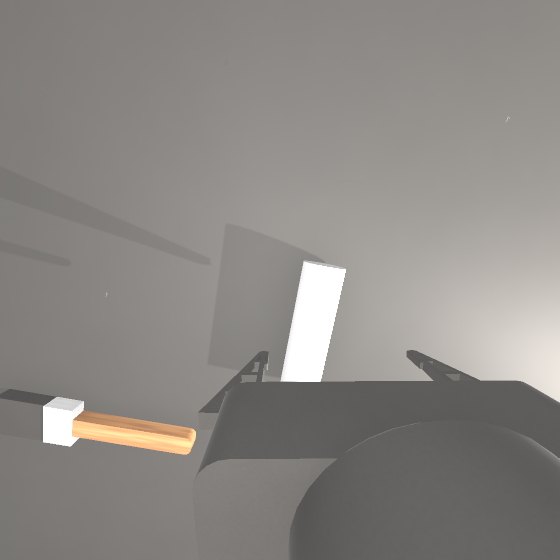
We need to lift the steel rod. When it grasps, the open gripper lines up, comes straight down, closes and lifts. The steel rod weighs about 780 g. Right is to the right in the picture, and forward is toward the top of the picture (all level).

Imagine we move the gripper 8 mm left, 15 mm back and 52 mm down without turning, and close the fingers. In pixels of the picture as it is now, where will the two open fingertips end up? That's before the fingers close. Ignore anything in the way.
(263, 340) and (362, 340)

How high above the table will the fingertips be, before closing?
9 mm

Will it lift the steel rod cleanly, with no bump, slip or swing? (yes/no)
yes

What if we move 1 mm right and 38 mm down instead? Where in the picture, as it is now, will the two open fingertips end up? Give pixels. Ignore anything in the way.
(273, 330) and (382, 330)

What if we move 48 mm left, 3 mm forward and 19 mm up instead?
(179, 365) and (337, 364)

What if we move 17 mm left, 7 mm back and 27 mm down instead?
(249, 345) and (363, 344)

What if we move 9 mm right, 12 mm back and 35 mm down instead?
(283, 346) and (392, 345)
